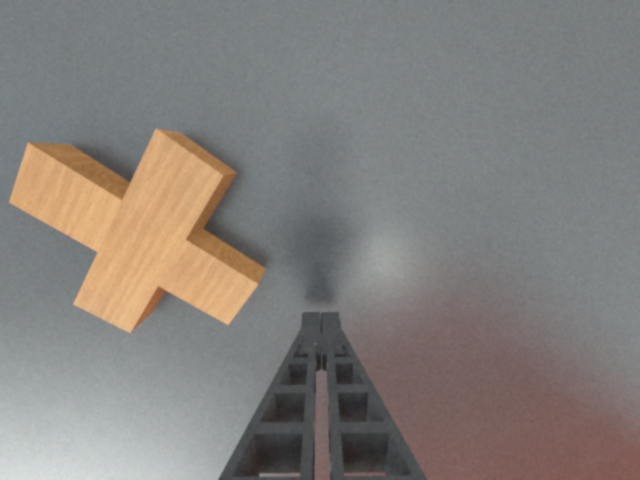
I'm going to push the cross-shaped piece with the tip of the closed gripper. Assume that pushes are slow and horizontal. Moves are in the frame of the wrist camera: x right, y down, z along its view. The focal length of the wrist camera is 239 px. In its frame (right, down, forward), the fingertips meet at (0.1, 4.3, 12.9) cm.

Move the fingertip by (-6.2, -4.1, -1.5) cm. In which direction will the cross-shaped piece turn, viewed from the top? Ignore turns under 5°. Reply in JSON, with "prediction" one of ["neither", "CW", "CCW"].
{"prediction": "CCW"}

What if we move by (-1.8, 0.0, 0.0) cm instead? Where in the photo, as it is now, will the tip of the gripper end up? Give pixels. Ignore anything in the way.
(288, 319)
